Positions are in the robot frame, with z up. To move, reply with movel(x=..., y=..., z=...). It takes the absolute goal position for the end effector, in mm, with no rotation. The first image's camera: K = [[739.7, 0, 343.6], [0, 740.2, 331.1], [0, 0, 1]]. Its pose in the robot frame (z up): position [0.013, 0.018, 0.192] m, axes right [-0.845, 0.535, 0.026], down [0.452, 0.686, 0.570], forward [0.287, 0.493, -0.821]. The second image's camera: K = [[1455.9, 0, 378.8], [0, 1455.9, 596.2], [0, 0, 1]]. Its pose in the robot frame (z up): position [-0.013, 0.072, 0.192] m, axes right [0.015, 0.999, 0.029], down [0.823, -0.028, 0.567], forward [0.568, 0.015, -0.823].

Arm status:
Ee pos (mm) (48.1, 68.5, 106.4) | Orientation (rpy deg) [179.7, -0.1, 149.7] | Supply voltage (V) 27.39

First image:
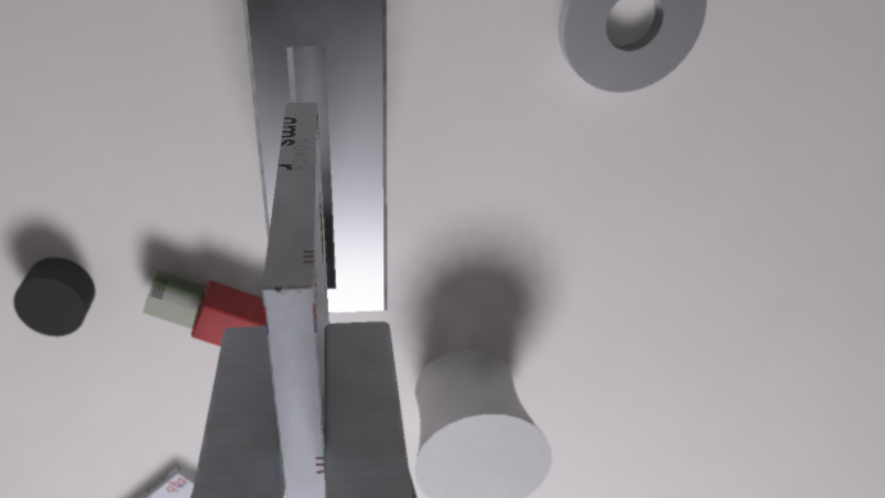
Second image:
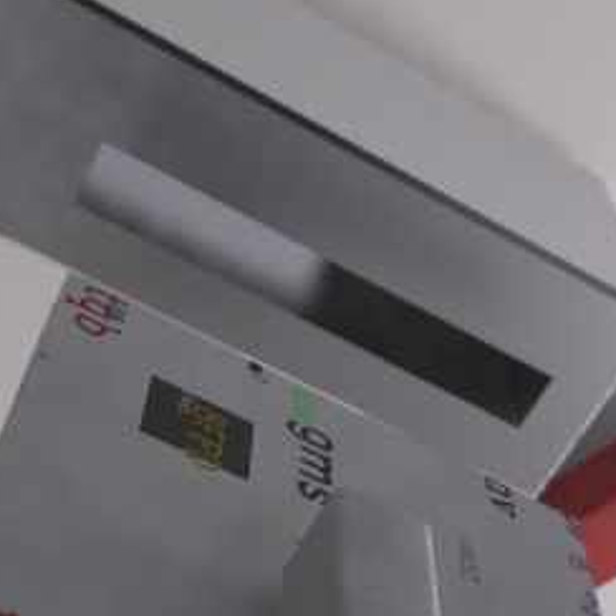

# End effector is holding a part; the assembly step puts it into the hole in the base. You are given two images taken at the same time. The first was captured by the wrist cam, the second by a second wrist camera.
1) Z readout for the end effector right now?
106.4 mm
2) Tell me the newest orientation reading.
[179.7, -0.1, 149.7]
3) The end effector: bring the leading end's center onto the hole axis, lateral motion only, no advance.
movel(x=47.7, y=68.3, z=106.4)
